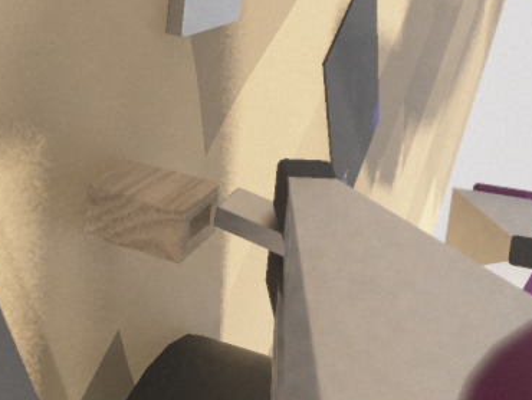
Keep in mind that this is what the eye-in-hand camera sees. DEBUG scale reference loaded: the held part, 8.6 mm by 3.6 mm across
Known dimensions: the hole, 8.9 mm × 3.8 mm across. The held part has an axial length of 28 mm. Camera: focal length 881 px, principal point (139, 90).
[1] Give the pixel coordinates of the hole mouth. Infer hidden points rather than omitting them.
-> (201, 222)
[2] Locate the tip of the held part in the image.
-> (224, 205)
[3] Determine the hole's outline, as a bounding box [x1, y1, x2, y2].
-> [188, 202, 213, 243]
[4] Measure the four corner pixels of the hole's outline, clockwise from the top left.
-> (190, 221), (213, 202), (211, 223), (188, 243)
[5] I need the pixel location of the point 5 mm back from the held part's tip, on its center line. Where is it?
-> (252, 217)
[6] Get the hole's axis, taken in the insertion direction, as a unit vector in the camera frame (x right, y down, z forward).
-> [-0.88, -0.19, 0.43]
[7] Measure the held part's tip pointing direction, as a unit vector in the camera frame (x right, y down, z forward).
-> [-0.86, -0.34, 0.38]
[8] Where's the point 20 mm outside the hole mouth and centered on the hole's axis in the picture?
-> (320, 255)
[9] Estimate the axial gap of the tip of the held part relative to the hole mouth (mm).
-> 2 mm
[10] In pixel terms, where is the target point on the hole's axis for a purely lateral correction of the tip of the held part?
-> (215, 226)
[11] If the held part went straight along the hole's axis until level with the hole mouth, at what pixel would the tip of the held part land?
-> (211, 201)
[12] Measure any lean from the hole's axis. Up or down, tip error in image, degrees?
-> Up 8°
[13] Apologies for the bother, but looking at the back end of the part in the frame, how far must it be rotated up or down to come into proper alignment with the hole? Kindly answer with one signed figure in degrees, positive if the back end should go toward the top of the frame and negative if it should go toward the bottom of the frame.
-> +8°
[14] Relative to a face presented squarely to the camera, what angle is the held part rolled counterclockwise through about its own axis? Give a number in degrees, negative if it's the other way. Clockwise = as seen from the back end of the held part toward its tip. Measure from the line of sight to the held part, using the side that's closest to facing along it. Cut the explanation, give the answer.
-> 30
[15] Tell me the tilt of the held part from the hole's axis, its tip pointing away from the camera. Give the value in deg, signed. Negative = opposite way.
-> -4
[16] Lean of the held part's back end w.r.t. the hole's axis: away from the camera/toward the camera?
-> Away
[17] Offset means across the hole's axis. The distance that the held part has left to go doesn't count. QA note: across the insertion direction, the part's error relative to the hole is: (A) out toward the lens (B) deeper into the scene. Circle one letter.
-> B
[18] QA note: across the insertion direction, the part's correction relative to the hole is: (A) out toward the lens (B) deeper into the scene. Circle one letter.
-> A
